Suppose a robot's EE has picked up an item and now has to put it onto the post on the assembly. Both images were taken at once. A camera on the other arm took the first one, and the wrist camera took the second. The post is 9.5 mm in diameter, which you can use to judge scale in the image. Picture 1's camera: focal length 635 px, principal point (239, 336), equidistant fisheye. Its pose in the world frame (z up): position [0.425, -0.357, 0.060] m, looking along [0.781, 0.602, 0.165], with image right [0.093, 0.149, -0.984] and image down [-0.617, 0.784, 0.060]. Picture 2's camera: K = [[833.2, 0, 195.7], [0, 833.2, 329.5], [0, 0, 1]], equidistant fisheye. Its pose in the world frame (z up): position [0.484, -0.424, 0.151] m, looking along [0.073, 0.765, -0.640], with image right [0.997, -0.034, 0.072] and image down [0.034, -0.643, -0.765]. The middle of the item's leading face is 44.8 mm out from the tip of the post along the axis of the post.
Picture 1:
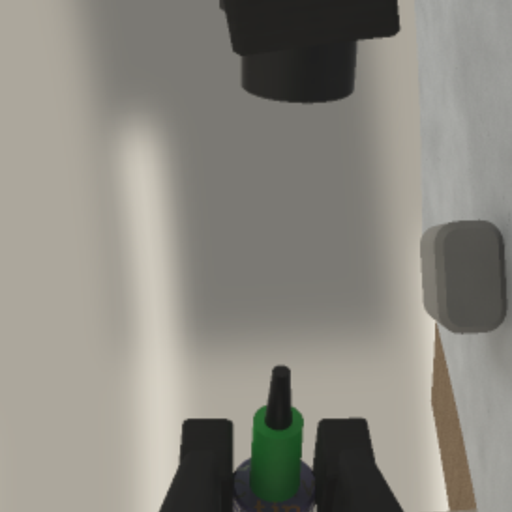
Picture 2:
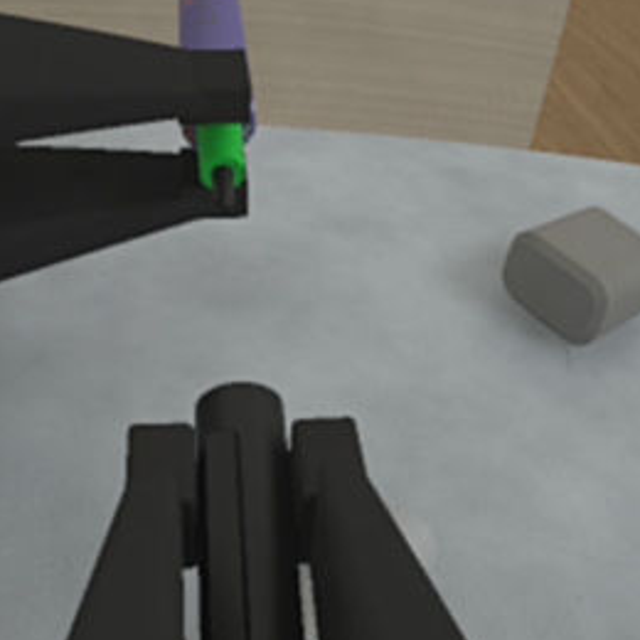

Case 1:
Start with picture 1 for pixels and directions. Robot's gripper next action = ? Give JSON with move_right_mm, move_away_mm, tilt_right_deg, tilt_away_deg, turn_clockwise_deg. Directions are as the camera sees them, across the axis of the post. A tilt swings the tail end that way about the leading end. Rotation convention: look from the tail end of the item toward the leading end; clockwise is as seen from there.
{"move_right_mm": -0.3, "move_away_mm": 0.0, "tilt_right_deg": 0, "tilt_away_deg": 0, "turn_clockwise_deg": 0}
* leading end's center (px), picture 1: (297, 87)
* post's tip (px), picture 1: (281, 371)
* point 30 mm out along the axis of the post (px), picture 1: (290, 197)
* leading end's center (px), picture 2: (238, 407)
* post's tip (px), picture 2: (225, 210)
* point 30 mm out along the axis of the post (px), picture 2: (233, 331)
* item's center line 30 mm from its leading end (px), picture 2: (249, 592)
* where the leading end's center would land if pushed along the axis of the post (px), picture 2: (225, 211)
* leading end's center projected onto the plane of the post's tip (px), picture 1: (283, 371)
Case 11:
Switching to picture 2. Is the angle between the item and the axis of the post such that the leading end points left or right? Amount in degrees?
0°
